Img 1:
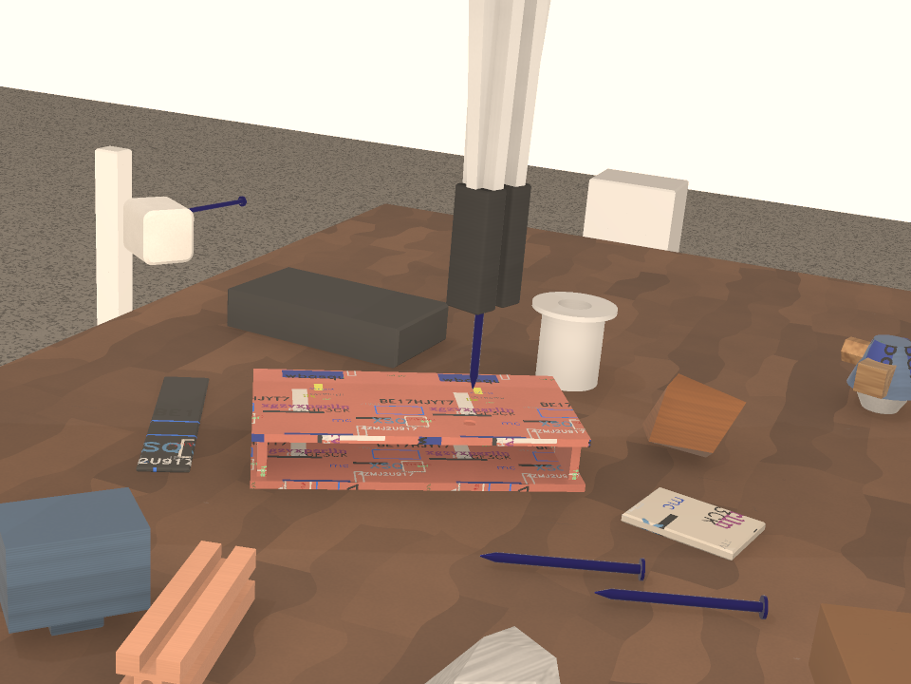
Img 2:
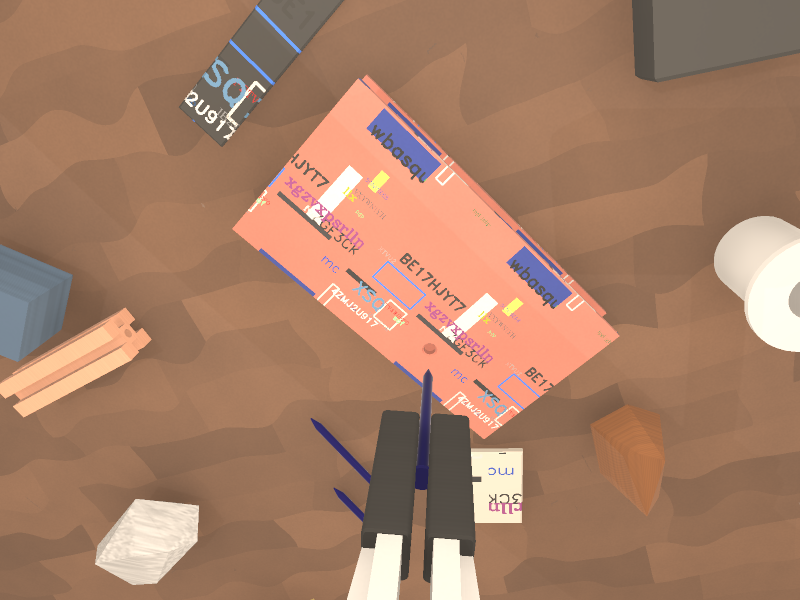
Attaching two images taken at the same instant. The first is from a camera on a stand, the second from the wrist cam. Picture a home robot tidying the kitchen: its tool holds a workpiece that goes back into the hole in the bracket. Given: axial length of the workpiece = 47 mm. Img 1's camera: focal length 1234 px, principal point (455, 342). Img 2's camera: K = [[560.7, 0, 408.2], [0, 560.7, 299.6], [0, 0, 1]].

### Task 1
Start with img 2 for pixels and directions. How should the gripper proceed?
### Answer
It's lined up and straight, so slide it straight in.
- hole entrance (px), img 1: (469, 422)
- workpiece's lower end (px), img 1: (472, 388)
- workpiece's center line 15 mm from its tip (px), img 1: (476, 345)
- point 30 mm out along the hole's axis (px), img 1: (477, 336)
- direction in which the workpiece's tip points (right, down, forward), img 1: [-0.08, 0.94, 0.32]
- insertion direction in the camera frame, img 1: [-0.08, 0.94, 0.32]
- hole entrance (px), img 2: (429, 349)
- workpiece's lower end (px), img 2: (428, 369)
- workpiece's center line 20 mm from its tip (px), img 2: (426, 408)
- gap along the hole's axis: 12.0 mm
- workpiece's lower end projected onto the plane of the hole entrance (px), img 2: (429, 349)
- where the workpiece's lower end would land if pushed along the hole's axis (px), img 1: (469, 422)

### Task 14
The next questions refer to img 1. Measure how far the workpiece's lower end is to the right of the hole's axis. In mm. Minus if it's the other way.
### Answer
0.0
